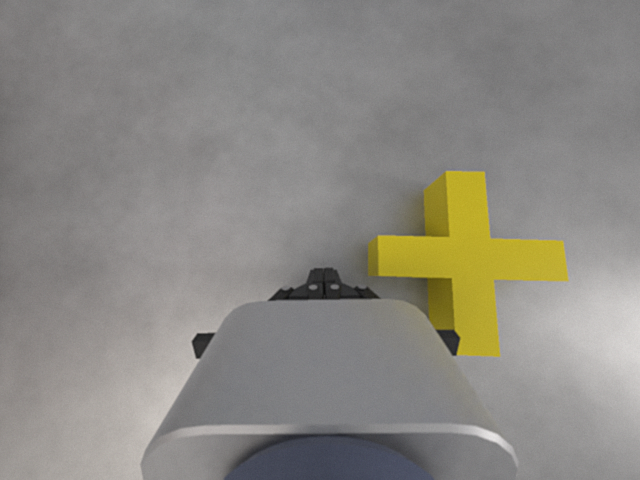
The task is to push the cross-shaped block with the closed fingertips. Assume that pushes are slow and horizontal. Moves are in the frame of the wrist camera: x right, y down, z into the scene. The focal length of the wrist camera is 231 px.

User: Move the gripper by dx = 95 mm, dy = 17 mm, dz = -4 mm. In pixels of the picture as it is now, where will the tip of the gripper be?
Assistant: (468, 304)

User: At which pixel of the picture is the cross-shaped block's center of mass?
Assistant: (455, 259)

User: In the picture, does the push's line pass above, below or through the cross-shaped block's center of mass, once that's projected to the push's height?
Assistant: Below it

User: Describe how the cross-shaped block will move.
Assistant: It slides, and turns counterclockwise by about 40° (seen from above).

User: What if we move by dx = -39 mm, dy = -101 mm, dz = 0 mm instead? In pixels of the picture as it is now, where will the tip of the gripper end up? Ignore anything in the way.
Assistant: (265, 127)

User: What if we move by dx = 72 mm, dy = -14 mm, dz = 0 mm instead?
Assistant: (430, 255)

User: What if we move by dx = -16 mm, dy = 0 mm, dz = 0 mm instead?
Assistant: (299, 277)
